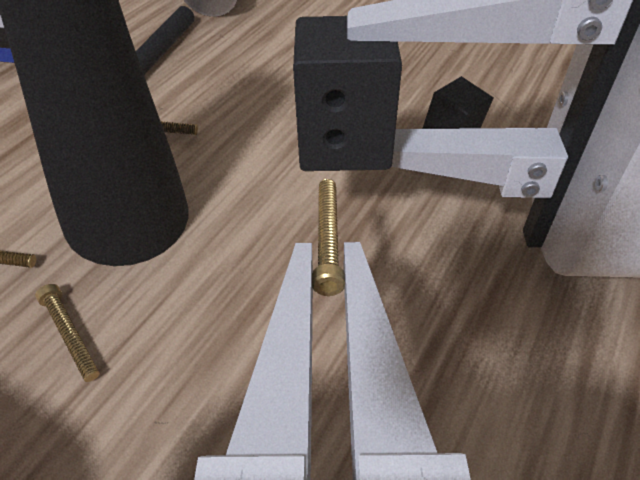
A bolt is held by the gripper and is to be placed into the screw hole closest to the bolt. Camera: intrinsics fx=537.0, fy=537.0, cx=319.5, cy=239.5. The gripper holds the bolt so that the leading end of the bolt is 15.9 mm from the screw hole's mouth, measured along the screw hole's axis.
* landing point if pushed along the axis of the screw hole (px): (326, 149)
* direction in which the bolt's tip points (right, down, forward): [0.00, -0.69, 0.72]
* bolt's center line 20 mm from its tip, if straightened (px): (328, 238)
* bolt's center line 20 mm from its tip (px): (327, 234)
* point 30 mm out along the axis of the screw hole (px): (338, 211)
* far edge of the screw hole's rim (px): (335, 146)

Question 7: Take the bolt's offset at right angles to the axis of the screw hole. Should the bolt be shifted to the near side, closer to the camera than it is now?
Yes

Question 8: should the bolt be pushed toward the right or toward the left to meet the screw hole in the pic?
toward the right

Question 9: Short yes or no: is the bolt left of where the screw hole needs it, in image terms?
Yes
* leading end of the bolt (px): (327, 185)
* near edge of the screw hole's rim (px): (335, 131)
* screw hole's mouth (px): (335, 139)

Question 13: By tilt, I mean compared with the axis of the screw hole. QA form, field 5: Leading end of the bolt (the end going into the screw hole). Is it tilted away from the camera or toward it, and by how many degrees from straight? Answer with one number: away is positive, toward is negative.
4.4°

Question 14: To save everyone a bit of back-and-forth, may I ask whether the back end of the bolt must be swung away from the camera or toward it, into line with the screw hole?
Away
